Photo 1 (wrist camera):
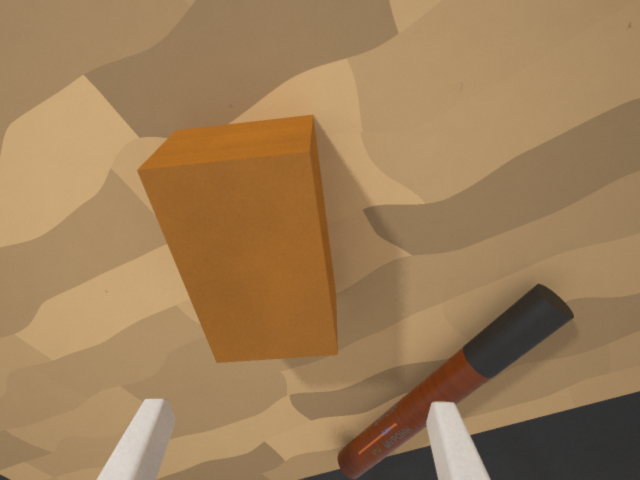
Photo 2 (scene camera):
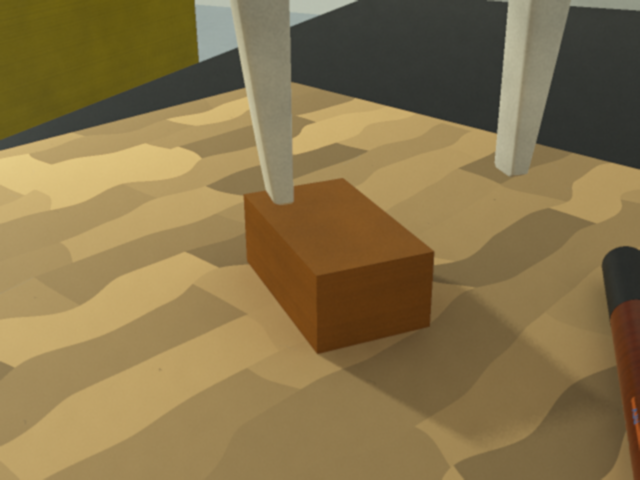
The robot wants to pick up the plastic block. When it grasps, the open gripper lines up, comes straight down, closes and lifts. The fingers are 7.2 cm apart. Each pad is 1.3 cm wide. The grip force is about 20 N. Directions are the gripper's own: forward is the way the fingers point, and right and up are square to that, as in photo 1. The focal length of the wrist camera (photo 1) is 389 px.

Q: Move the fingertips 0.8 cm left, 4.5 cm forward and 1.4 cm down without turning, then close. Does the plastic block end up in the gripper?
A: No

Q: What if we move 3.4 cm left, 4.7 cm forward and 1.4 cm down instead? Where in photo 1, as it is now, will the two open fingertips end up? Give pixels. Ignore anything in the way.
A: (133, 320) and (311, 322)

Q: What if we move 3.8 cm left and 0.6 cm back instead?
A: (27, 427) and (292, 430)

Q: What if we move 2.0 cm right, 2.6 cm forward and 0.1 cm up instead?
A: (256, 337) and (472, 339)

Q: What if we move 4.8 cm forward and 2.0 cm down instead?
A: (220, 331) and (396, 332)

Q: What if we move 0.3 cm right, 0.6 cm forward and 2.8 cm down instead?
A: (203, 441) and (420, 444)

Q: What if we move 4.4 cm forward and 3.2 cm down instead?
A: (223, 357) and (394, 358)
